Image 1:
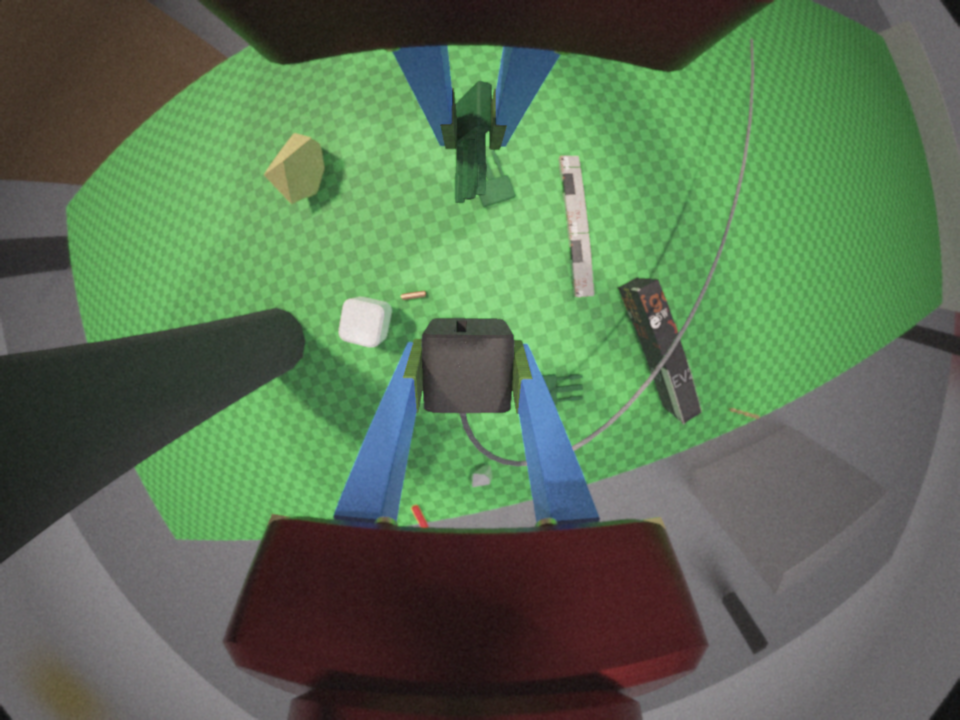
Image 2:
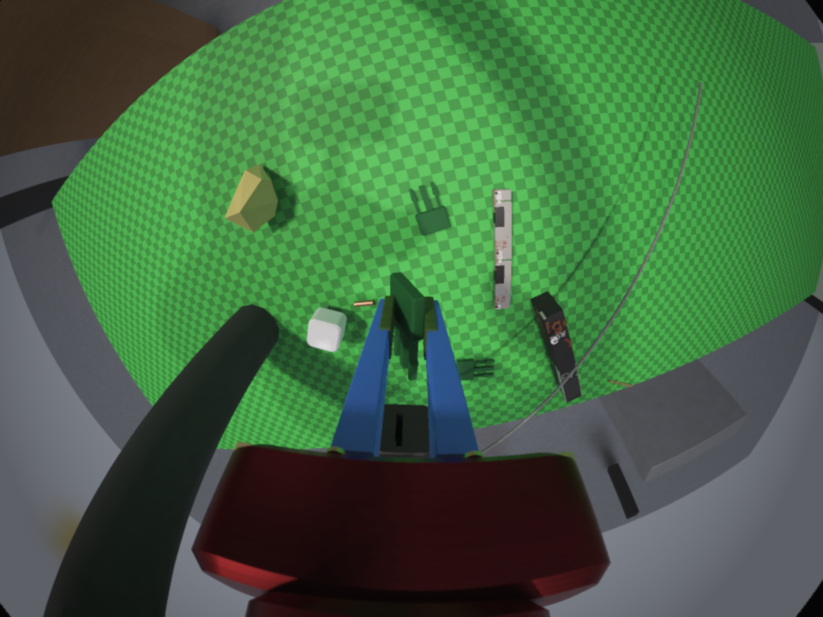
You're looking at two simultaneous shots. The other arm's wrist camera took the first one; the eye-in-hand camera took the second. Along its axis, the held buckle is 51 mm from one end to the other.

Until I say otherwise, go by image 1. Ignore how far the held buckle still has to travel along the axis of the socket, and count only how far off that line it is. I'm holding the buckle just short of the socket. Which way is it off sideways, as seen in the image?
Right.
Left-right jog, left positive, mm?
3 mm
